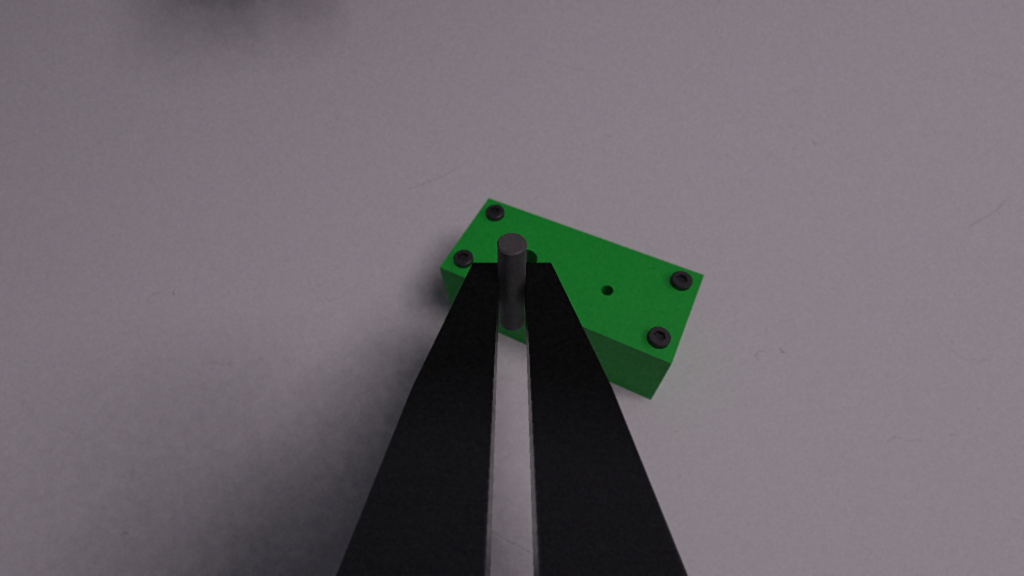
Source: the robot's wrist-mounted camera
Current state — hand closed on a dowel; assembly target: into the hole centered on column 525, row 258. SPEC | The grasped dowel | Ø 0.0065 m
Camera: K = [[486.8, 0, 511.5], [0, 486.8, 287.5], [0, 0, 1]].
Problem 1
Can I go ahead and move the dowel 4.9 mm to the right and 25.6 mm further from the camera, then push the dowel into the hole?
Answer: Not yet. Swing the dowel's upper end 2° to the left and 4° nearer to the camera, pivoting on its leading end. Then make that move, and push it straight in.
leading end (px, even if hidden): (512, 321)
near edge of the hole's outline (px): (526, 268)
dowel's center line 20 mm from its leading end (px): (511, 275)
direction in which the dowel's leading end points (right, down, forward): [0.00, 0.59, 0.80]
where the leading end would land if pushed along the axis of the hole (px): (513, 333)
